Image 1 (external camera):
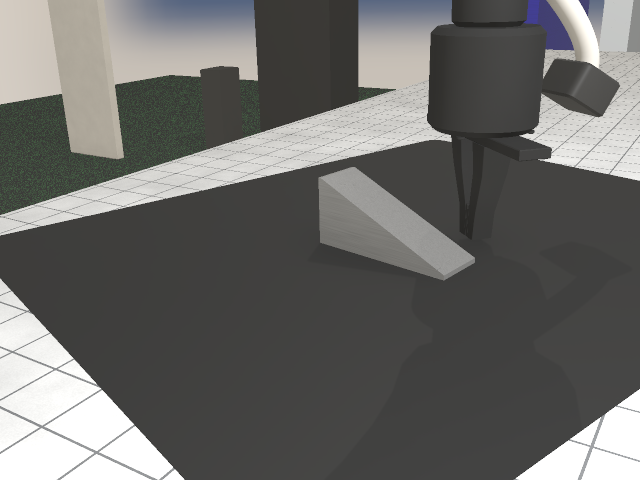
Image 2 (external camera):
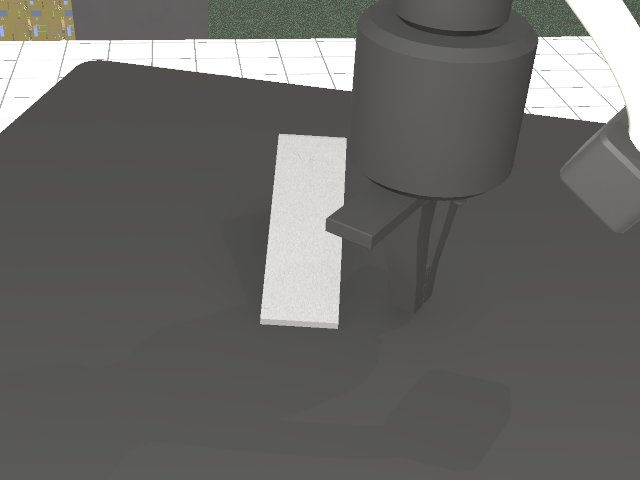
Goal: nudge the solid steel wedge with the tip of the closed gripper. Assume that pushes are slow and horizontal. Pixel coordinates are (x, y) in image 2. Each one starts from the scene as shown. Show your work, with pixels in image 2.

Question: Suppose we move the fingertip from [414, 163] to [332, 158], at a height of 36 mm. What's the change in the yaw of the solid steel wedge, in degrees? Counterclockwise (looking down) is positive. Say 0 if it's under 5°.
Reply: Center of mass: [307, 221]
Looking along the push, its line passes 24 mm right of the center of mass.
Pushing on the right turns it counterclockwise.
Answer: 16

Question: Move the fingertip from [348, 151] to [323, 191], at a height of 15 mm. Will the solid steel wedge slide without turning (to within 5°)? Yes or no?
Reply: Center of mass: [307, 221]
The line of the push goes through the center of mass.
That leaves almost no lever to turn it.
Answer: Yes

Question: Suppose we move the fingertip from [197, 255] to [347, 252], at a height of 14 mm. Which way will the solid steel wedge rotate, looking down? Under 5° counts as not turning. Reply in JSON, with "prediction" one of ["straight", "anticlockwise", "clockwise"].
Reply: Center of mass: [307, 221]
Looking along the push, its line passes 26 mm right of the center of mass.
Pushing on the right turns it counterclockwise.
Answer: {"prediction": "anticlockwise"}
